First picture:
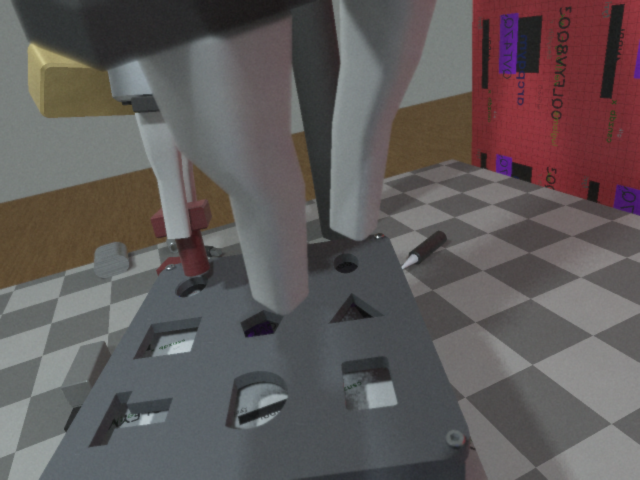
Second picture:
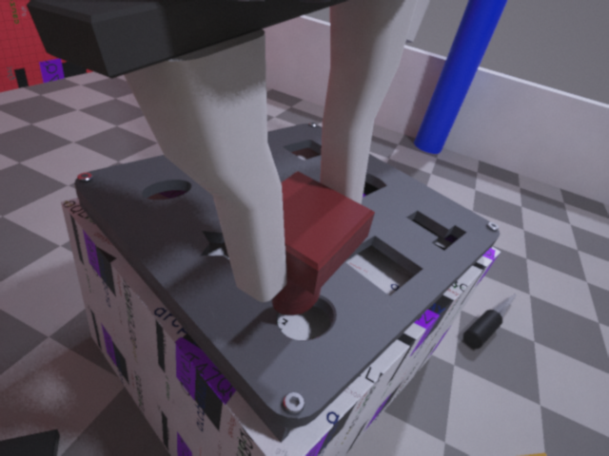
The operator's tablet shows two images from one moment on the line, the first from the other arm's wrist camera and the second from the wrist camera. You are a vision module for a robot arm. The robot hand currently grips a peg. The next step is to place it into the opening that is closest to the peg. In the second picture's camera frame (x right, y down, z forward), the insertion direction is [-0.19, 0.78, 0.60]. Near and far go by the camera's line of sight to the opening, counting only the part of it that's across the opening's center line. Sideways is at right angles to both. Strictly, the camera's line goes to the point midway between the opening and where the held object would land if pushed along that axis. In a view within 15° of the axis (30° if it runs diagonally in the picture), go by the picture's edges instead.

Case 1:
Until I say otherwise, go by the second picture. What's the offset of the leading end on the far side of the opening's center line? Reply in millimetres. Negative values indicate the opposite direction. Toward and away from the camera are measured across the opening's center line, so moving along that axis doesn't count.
0.8
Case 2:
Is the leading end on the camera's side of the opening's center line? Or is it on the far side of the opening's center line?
far side
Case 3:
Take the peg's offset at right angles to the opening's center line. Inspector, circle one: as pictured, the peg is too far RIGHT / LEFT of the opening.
Left
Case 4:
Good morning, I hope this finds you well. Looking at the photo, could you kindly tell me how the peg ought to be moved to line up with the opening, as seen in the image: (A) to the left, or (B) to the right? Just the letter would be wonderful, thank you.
B
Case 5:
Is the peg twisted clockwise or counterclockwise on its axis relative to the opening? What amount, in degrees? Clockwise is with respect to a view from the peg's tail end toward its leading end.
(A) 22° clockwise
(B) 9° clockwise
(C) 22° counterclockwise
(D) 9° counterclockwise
D
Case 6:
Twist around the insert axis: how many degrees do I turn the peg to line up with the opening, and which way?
9°, clockwise
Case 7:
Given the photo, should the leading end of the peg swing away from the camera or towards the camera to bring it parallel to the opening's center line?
towards
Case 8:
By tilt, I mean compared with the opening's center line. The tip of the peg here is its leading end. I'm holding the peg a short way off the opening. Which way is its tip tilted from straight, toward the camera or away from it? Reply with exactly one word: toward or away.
away
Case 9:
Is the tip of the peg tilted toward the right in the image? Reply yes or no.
yes
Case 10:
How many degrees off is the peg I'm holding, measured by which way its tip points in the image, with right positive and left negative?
4°
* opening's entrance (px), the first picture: [191, 285]
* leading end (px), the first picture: [197, 270]
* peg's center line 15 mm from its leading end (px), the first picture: [190, 244]
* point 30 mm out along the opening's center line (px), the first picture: [176, 238]
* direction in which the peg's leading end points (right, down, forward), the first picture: [0.17, 0.95, 0.28]
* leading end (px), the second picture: [296, 293]
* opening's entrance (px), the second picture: [306, 315]
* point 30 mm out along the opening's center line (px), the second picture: [327, 248]
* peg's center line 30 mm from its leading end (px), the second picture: [304, 228]
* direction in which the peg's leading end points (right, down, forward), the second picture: [-0.09, 0.70, 0.71]
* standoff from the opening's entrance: 8.0 mm
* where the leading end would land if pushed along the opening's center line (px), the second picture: [292, 309]
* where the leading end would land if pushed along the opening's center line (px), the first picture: [201, 282]
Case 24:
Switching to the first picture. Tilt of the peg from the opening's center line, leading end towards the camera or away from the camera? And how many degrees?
towards, 9°
